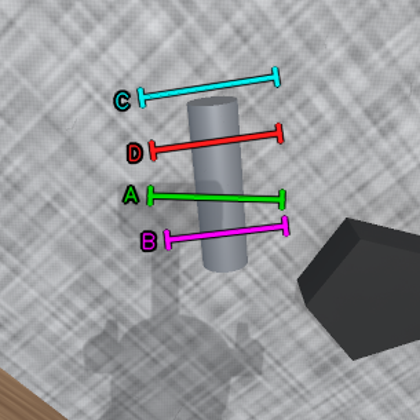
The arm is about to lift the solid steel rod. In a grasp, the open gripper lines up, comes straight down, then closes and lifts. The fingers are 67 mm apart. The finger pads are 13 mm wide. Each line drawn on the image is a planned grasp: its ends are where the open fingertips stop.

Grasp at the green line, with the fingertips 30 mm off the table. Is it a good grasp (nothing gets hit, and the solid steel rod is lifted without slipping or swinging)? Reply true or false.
false
